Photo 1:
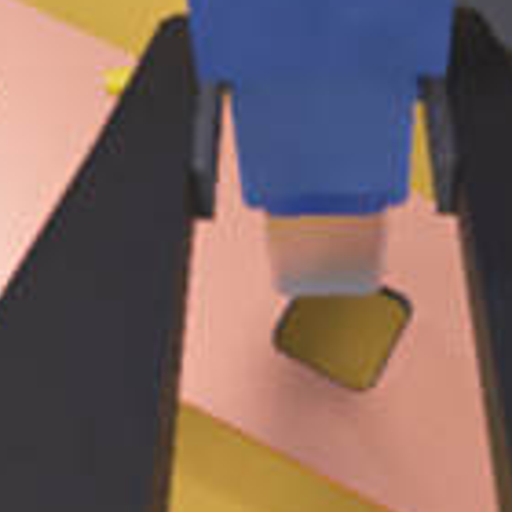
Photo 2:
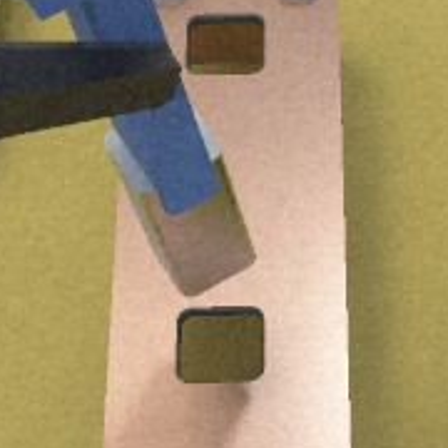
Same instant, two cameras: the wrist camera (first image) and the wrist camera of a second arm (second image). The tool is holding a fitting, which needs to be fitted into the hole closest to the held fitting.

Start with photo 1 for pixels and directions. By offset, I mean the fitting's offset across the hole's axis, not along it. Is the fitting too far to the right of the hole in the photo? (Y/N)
N
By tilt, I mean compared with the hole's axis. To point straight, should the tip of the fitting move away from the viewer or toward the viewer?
toward
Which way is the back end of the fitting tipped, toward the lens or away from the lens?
Toward the lens
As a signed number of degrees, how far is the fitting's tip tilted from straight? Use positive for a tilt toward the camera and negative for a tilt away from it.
-5°
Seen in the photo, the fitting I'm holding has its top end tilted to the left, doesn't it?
Yes
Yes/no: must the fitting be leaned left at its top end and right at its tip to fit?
no
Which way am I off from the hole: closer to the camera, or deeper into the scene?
Deeper into the scene.
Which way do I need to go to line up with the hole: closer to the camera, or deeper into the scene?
Closer to the camera.
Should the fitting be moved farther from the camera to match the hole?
No
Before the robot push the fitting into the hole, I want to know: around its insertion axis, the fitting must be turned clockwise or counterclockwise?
Clockwise
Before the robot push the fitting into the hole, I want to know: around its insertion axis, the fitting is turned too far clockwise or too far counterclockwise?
Too far counterclockwise
